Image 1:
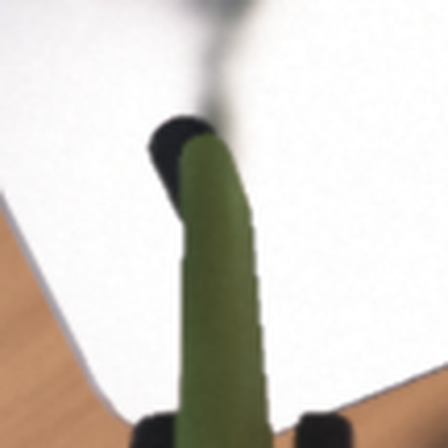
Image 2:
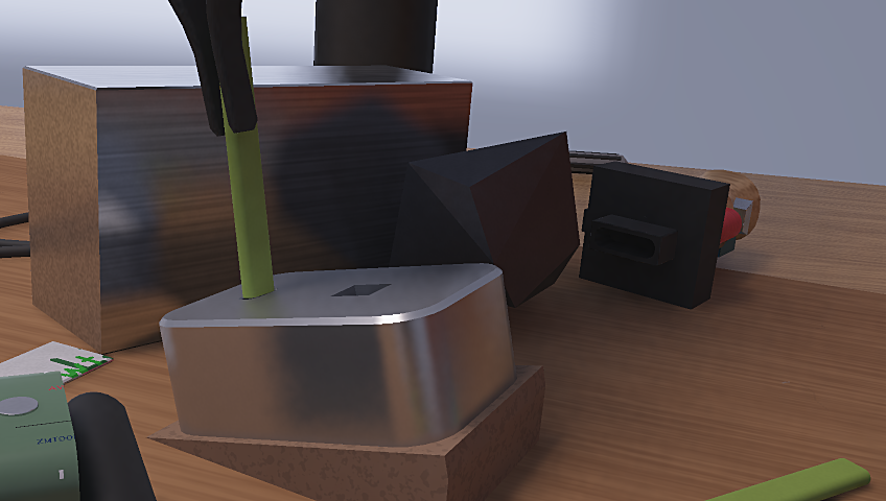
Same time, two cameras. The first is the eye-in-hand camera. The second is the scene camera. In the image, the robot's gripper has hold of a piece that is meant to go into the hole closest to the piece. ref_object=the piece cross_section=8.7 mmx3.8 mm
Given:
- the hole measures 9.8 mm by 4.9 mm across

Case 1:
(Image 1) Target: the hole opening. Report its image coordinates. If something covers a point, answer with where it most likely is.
(197, 177)
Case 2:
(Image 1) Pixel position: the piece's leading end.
(218, 187)
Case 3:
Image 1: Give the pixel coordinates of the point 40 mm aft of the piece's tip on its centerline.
(227, 438)
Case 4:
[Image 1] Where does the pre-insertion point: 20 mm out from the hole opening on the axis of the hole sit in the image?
(177, 296)
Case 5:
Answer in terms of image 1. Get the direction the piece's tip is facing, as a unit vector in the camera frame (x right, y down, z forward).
[-0.09, -0.14, 0.99]
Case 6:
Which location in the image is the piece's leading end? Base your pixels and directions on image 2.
(258, 293)
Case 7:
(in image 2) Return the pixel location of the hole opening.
(258, 293)
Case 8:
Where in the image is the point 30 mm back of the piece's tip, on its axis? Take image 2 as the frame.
(244, 161)
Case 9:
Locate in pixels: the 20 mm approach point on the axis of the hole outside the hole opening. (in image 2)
(242, 208)
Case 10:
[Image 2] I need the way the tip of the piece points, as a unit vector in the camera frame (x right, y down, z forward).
[0.07, 0.98, 0.19]
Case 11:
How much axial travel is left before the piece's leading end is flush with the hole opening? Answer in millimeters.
0.4 mm
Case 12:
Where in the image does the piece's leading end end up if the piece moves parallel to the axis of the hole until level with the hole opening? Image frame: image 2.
(259, 294)
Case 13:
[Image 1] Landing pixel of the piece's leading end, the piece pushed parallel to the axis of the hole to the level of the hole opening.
(218, 185)
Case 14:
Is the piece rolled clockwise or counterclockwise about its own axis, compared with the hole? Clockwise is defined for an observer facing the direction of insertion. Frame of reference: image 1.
clockwise
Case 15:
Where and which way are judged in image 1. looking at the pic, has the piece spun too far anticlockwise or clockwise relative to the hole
clockwise
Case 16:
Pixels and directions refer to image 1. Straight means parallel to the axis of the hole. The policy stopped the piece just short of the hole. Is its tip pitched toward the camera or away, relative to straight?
Its tip is pitched away from the camera.
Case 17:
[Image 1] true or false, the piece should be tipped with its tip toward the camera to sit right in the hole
true
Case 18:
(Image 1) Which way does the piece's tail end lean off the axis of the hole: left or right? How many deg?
right, 3°
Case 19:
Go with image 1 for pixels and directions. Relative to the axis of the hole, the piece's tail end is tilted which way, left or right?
right
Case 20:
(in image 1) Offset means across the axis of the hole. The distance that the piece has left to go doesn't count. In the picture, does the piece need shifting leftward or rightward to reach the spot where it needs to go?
It needs shifting leftward.
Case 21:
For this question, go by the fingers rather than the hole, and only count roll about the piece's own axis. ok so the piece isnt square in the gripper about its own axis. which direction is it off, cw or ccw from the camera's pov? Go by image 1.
ccw
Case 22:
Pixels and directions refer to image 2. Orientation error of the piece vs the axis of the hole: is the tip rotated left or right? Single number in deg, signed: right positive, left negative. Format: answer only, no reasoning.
-4
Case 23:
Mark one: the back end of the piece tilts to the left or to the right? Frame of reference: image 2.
right
